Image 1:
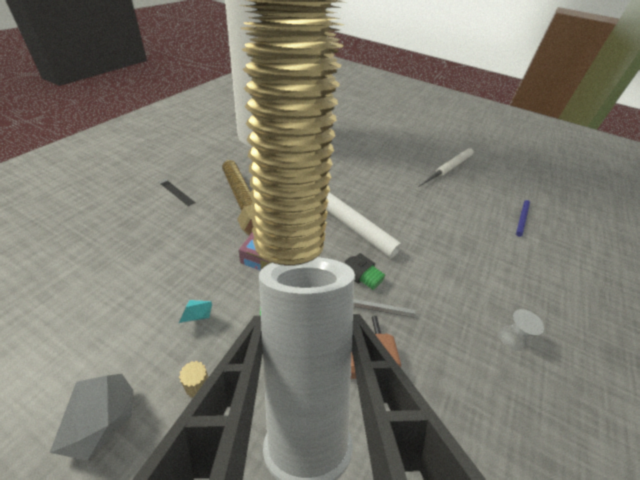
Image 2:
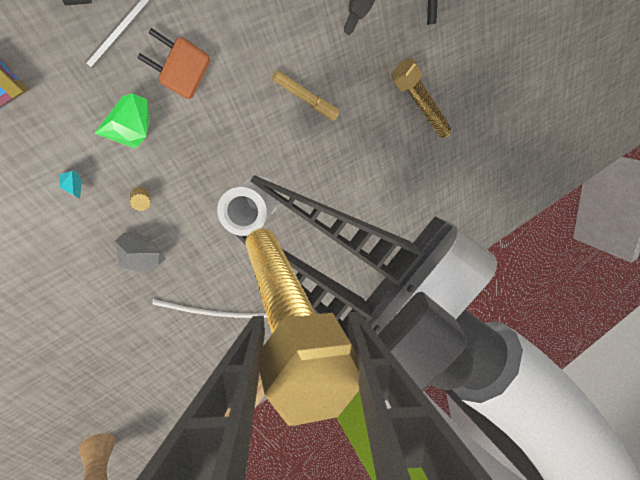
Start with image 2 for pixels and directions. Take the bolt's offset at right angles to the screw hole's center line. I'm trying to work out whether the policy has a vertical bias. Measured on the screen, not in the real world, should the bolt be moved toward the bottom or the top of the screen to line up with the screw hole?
Top
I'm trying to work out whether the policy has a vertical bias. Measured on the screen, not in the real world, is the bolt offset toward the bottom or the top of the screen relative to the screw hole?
Bottom
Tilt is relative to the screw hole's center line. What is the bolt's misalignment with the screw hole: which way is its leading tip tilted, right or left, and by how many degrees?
Left, 17 degrees
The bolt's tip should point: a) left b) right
b
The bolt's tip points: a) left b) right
a
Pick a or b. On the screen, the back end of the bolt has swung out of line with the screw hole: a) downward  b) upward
a
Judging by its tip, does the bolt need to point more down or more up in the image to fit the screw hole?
down
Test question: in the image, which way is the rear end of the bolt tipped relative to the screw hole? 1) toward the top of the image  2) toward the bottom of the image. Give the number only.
2
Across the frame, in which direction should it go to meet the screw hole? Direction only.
left
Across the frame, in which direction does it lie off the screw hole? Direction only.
right
